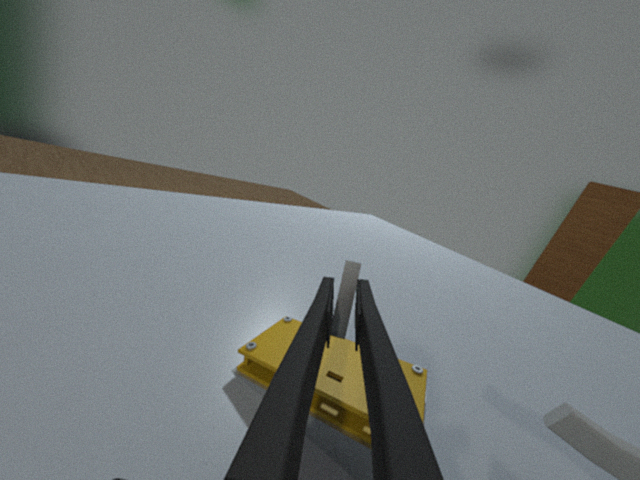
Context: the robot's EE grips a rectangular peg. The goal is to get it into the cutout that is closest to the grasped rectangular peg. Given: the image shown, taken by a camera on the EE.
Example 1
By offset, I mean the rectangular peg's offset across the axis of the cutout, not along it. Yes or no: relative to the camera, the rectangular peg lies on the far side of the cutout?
No
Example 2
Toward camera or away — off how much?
4 mm toward the camera.
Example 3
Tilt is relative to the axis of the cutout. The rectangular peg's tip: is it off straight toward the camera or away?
Toward, by 15.8°.
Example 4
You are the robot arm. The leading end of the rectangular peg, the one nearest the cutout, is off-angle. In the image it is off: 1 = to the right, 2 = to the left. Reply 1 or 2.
2
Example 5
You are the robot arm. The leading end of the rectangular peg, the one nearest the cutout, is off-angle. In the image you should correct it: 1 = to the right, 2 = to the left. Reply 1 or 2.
1
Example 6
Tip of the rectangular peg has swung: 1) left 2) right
1
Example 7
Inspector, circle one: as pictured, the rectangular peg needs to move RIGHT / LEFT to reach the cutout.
Right
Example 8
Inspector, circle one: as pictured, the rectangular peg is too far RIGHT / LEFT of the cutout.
Left
